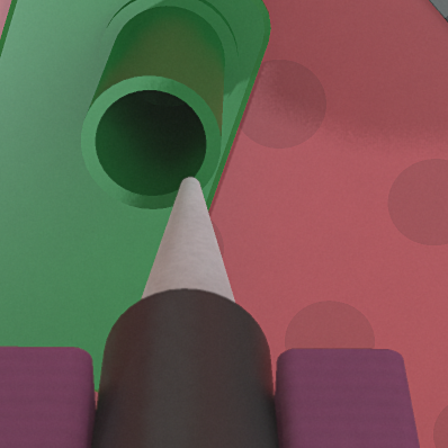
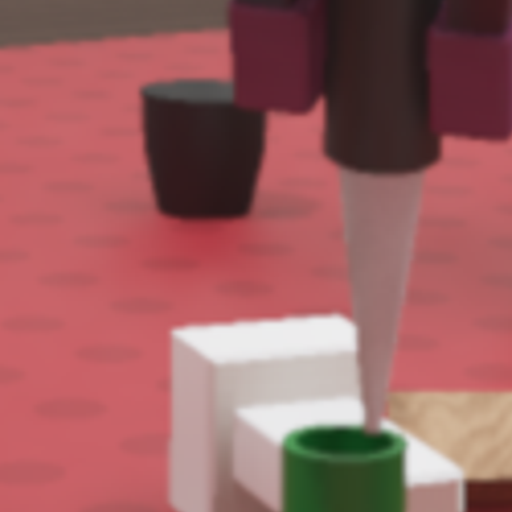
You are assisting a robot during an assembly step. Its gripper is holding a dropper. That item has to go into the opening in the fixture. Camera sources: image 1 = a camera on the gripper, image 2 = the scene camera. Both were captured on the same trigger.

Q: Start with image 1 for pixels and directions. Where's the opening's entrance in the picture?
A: (150, 143)

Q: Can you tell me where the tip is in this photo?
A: (190, 186)

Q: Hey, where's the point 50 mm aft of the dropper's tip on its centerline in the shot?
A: (185, 434)

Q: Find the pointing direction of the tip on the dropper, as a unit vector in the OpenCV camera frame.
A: [0.06, -0.30, 0.95]

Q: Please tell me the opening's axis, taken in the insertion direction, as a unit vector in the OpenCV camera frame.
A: [0.09, -0.23, 0.97]

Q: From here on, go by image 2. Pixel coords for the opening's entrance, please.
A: (345, 440)

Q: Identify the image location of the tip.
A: (372, 429)

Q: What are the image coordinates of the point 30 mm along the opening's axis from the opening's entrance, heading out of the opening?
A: (350, 229)

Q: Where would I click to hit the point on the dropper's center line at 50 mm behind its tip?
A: (385, 70)

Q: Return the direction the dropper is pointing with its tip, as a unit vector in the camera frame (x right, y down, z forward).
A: [-0.06, 0.93, 0.36]

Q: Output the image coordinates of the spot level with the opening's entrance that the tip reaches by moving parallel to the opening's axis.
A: (371, 453)

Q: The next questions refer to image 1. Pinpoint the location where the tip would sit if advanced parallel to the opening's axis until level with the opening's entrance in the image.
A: (191, 175)

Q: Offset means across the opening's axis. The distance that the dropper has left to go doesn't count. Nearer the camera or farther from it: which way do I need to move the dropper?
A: Nearer the camera.

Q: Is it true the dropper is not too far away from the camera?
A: No

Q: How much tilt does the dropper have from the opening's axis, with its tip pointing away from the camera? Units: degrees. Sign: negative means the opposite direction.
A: -4

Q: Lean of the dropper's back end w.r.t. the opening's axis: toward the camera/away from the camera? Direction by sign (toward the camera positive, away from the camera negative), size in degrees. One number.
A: -4

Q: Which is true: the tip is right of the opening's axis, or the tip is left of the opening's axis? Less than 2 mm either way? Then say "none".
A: Right

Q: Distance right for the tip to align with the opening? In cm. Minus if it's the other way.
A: -0.58

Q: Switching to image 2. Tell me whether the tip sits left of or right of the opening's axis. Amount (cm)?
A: Right, 0.37 cm

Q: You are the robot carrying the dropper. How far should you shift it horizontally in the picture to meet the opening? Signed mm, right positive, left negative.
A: -3.7 mm
